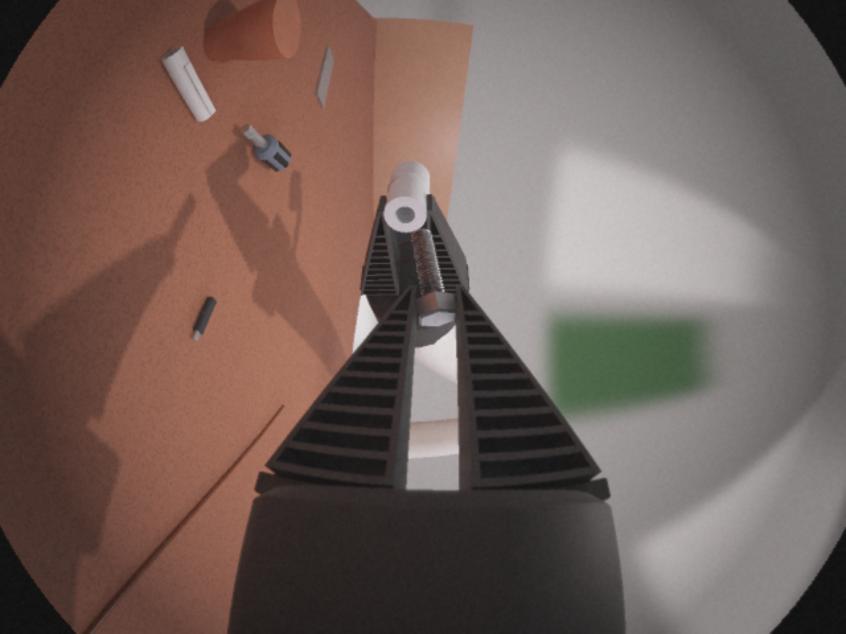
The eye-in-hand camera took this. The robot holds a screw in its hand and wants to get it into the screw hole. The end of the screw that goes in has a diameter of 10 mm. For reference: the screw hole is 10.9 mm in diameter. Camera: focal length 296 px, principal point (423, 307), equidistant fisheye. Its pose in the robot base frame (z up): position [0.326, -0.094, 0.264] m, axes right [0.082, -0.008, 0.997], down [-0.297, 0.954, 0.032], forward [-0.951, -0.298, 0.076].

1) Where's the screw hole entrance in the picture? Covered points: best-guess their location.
(405, 215)
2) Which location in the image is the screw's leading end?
(421, 235)
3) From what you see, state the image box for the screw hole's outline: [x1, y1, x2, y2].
[395, 206, 415, 223]
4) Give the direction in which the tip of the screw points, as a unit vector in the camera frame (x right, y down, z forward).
[-0.16, -0.90, 0.41]
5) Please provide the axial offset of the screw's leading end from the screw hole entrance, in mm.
20
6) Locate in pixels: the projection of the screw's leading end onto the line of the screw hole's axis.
(402, 236)
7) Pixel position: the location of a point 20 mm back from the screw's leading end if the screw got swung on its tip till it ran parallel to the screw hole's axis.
(419, 262)
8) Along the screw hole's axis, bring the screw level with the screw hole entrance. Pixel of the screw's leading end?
(422, 213)
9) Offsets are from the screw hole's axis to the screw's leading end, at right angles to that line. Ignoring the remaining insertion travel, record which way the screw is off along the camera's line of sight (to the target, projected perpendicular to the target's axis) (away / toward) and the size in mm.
Toward, 2 mm
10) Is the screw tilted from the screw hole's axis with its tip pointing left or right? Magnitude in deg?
12 degrees left
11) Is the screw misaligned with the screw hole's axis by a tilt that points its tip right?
No
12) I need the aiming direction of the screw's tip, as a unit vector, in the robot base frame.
[-0.14, -0.98, -0.16]
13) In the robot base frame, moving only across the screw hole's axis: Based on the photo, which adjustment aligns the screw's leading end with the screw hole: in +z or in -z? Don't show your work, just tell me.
-z
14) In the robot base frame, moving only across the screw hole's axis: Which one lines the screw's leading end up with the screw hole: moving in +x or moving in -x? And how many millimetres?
2 mm -x
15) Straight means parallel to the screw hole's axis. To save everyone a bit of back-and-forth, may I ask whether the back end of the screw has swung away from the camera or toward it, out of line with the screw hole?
Away
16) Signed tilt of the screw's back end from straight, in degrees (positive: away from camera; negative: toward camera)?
+14°
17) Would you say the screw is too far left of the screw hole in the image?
No
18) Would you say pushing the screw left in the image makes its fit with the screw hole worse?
No
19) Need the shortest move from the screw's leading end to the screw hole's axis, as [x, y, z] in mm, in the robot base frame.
[-1.8, 0.3, -9.0]
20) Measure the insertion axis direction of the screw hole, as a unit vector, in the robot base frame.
[-0.38, -0.92, 0.05]
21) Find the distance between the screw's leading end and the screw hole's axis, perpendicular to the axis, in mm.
9
